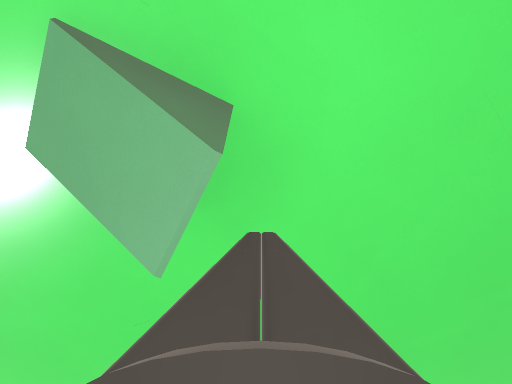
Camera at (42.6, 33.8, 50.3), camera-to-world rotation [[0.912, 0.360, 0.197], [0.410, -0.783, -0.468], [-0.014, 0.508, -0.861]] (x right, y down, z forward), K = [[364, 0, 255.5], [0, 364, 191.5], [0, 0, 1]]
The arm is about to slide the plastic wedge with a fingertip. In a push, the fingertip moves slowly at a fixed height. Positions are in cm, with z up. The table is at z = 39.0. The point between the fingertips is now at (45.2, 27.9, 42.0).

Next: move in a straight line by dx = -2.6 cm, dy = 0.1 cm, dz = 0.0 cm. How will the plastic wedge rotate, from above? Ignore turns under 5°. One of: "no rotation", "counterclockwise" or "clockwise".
no rotation
